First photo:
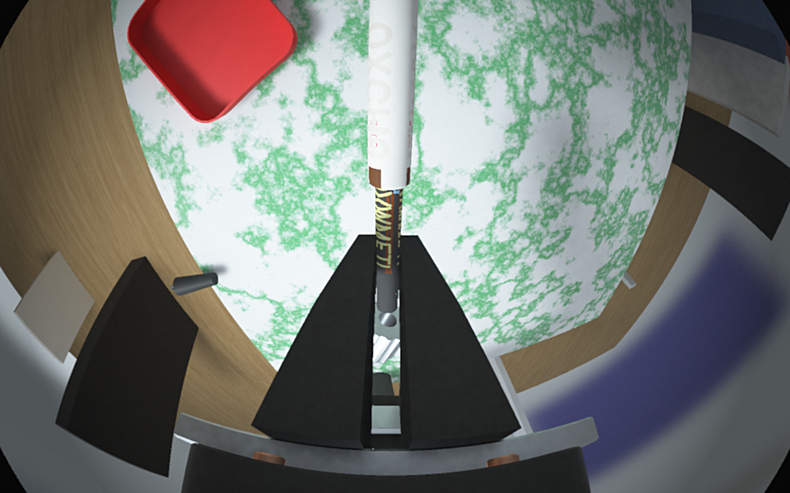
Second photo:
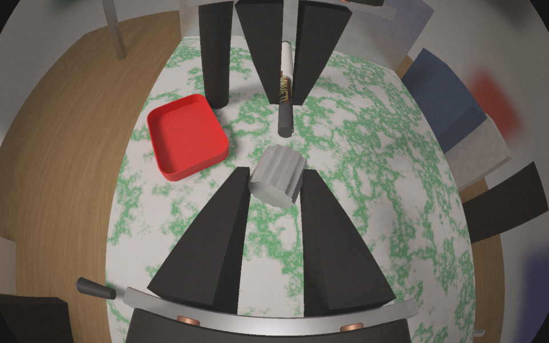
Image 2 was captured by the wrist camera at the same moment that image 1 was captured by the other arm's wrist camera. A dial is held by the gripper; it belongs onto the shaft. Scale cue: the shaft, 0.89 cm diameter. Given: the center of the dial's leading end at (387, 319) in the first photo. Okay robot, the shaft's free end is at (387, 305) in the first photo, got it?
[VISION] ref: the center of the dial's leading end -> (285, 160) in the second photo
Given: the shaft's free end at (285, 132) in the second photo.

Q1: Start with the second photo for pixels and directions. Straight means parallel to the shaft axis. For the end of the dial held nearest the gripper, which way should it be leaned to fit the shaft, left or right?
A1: right
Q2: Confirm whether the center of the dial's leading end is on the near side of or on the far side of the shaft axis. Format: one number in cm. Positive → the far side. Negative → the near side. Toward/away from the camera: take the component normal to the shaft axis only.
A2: +0.6
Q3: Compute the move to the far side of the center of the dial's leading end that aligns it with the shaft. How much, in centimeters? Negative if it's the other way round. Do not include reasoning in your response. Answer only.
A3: -0.6
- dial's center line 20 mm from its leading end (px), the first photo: (374, 341)
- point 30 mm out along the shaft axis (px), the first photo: (386, 347)
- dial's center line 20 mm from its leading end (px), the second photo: (271, 192)
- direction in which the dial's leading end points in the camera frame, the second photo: [0.38, -0.80, 0.48]
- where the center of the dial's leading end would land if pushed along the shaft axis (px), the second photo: (285, 139)
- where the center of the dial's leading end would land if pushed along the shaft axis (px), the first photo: (388, 296)
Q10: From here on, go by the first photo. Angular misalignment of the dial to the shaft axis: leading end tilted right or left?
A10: right
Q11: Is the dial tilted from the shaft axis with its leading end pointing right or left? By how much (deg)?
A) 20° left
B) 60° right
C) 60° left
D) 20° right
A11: D
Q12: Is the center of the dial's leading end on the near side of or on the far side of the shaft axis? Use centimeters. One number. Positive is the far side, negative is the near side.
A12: +0.6
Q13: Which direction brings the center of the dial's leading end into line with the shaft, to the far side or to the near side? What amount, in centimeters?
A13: near side, 0.6 cm
